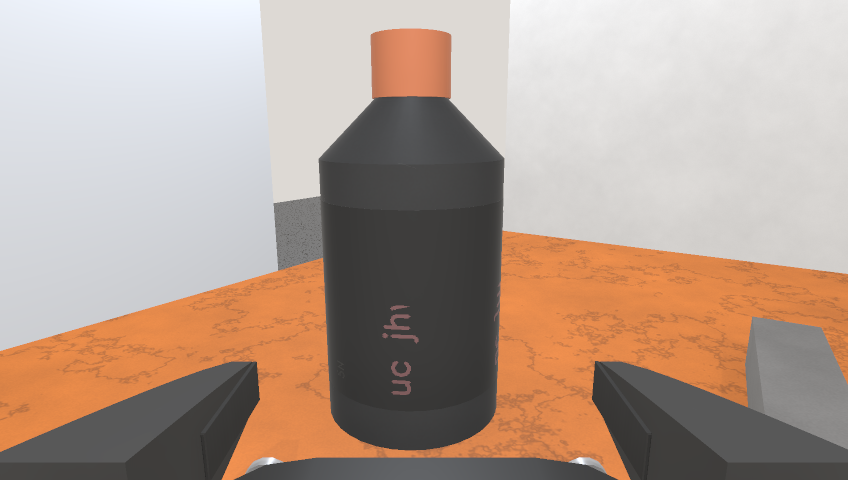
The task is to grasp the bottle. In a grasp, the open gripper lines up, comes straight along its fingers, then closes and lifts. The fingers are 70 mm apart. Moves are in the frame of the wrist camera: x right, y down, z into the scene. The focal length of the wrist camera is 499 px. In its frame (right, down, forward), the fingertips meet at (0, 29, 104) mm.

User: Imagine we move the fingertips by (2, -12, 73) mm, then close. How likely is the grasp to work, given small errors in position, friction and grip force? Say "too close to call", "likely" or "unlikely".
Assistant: too close to call

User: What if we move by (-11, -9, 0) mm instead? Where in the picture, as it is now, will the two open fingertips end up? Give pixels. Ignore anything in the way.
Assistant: (205, 336) and (540, 336)

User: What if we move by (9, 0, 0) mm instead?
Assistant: (301, 380) and (636, 380)

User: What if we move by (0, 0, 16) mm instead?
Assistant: (280, 361) and (570, 361)

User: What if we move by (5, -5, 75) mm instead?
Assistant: (341, 307) and (536, 307)
